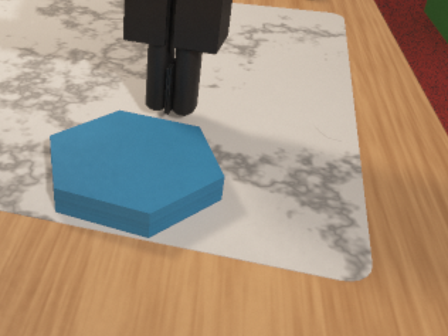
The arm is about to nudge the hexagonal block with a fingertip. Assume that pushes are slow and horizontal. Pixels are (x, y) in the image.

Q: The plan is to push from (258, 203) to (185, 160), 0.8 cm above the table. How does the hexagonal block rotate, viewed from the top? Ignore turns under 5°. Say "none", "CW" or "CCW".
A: CCW
